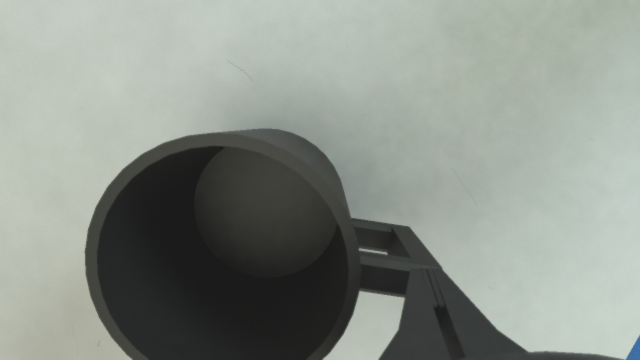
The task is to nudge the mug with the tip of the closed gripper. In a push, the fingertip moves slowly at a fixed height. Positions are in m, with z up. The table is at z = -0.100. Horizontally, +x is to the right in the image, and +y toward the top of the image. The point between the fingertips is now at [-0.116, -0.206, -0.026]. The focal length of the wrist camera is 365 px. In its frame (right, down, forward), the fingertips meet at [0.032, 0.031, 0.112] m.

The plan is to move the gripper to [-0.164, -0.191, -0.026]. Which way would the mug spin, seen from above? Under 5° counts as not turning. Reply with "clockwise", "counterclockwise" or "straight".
counterclockwise
